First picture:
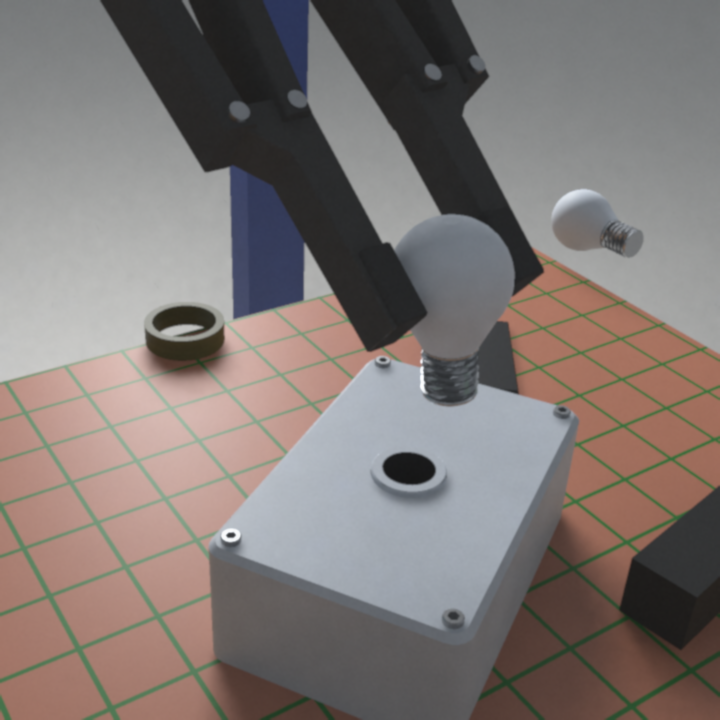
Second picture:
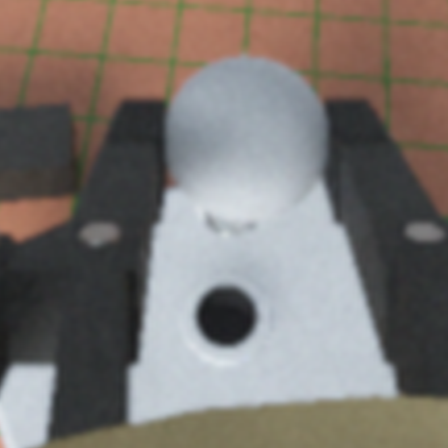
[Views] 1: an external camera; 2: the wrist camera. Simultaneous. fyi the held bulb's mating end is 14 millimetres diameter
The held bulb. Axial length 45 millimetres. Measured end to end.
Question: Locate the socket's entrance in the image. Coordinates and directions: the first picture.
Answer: (409,468)

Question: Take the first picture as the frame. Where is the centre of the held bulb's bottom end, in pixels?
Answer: (449,392)

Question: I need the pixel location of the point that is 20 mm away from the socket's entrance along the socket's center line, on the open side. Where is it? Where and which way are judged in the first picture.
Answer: (414,406)

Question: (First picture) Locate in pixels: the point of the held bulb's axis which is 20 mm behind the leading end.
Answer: (450,320)

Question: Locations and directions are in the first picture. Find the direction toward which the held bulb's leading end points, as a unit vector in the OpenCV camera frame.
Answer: [0.04, 0.85, 0.53]

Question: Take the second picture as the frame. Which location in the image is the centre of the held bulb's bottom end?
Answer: (230,205)

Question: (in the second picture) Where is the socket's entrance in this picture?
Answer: (226,315)

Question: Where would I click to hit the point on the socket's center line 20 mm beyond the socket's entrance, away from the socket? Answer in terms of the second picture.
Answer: (227,283)

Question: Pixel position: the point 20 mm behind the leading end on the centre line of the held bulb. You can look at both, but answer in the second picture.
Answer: (239,165)

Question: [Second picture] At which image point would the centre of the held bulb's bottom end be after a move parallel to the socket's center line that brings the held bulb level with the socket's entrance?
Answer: (227,262)

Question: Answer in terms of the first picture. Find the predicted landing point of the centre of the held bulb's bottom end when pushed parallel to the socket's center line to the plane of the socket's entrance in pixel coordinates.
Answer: (438,492)

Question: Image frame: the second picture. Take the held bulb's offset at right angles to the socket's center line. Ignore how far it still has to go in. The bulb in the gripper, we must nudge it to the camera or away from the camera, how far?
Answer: To the camera, 12.1 mm.

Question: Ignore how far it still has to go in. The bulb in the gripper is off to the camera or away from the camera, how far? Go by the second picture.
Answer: Away from the camera, 12.1 mm.

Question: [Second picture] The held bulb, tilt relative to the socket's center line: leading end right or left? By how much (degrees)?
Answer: left, 4°

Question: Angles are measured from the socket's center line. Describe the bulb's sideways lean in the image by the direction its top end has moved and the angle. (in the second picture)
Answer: Right, 4°

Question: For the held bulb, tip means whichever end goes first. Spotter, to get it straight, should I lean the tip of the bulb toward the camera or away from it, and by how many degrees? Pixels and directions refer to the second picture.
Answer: Toward the camera, 3°

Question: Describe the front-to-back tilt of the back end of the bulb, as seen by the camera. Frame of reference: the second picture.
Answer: Leaning toward the camera

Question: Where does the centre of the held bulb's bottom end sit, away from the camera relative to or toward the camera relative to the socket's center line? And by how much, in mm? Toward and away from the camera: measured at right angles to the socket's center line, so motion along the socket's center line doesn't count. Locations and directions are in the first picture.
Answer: toward, 8.9 mm

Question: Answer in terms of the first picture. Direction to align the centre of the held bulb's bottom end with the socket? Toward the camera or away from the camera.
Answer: away
